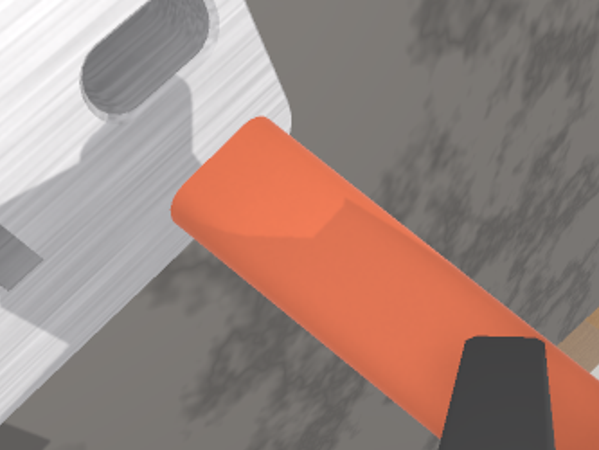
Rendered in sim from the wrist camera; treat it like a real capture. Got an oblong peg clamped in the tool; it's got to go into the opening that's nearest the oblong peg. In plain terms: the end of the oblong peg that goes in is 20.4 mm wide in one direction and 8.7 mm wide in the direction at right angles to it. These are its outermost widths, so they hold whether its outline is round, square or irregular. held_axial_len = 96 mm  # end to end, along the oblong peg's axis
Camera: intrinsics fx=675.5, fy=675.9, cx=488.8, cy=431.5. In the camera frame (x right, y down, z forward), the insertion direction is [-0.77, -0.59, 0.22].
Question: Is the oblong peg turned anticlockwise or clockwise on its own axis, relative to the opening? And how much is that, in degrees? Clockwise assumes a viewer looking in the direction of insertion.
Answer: 2 deg anticlockwise

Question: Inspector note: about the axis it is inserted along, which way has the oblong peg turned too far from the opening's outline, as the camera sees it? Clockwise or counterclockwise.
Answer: counterclockwise
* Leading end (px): (223, 171)
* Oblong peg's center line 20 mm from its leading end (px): (329, 256)
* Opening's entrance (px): (153, 54)
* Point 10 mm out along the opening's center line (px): (201, 88)
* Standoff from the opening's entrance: 16.6 mm
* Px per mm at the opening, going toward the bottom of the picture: 7.2
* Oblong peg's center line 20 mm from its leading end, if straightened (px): (323, 246)

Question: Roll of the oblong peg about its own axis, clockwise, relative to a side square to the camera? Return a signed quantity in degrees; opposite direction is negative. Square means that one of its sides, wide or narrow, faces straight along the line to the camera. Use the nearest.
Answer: 13
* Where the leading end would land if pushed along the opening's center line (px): (147, 115)
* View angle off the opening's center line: 41 deg

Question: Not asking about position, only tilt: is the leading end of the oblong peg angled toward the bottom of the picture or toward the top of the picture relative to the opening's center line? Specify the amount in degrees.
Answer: 3 deg up

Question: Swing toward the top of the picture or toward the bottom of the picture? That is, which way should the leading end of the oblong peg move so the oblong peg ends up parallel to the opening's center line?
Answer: Down

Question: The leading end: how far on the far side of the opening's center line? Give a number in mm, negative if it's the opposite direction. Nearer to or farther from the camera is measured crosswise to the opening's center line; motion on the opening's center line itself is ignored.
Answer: 4.2

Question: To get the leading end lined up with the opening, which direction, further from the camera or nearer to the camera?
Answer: Nearer

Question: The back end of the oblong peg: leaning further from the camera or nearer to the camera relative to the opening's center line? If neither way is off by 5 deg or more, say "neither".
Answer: Further

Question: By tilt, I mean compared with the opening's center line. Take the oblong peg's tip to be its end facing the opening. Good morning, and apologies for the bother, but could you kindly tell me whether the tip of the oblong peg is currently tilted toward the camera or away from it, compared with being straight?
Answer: Toward
